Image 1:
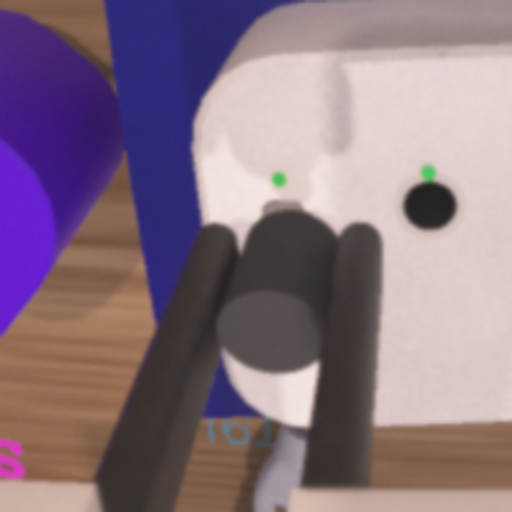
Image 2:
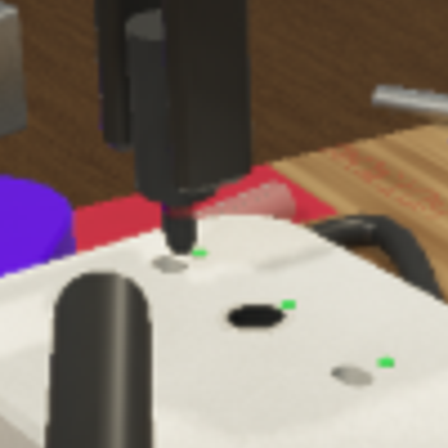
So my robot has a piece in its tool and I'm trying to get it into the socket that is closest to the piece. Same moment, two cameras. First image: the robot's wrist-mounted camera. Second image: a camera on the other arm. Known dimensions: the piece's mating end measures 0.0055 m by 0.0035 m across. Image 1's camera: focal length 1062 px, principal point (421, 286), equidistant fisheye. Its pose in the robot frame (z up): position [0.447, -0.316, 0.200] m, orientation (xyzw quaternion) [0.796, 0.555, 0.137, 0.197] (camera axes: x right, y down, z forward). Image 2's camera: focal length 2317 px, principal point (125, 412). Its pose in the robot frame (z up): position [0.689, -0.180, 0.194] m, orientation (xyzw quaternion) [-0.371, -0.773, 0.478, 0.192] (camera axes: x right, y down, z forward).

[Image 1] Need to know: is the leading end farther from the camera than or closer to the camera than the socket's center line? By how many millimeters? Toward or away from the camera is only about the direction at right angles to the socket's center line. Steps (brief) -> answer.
Image 1: leading end at (300, 219), socket at (282, 212)
Image 2: leading end at (180, 249), socket at (168, 264)
Let g be the gap along the axis, d the offset away from image 1's camera, and s the offset to the right in image 1
s ≈ 2.4 mm
In image 1 it looks 0.2 mm out along the axis: 0.42 g + 0.91 d - 0.02 s = 0.2
In image 2 it looks 1.7 mm out along the axis: 0.91 g - 0.09 d - 0.4 s = 1.7
Solving: g = 2.8 mm, d = -1.0 mm
Final answer: 1.0 mm closer

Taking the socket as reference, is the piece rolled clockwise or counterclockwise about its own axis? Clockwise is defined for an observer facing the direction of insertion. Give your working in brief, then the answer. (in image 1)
Across its leading end, its midline runs from (285, 216) to (315, 221)
Matched to the socket, that would run from (284, 220) to (315, 218)
So it's rolled about 13° clockwise
Final answer: Clockwise

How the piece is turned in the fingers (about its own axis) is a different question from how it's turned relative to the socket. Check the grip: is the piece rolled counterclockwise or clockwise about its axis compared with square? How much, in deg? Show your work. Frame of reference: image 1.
Across its leading end, its midline runs from (285, 216) to (315, 221)
Square in the fingers, that would run from (284, 219) to (315, 219)
So it's rolled about 11° clockwise
Final answer: 11° clockwise
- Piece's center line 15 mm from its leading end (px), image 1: (286, 273)
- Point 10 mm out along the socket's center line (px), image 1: (273, 245)
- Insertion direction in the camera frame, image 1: [0.00, -0.47, 0.89]
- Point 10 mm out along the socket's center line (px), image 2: (164, 189)
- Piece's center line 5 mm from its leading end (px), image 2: (178, 212)
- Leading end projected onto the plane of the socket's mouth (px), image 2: (181, 271)
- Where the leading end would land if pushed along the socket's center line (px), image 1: (302, 210)
